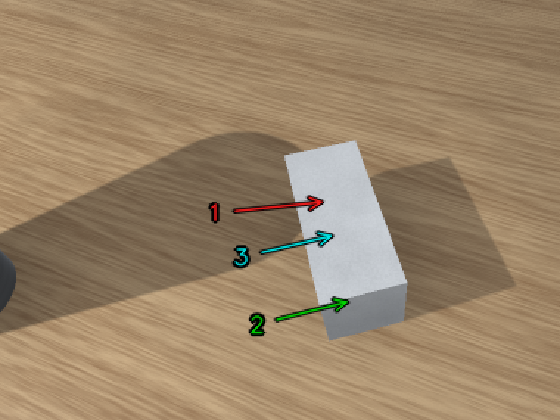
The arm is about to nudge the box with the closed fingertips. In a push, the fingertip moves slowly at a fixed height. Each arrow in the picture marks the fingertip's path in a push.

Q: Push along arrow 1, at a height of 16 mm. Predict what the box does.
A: It slides, and turns clockwise by about 20° (seen from above).
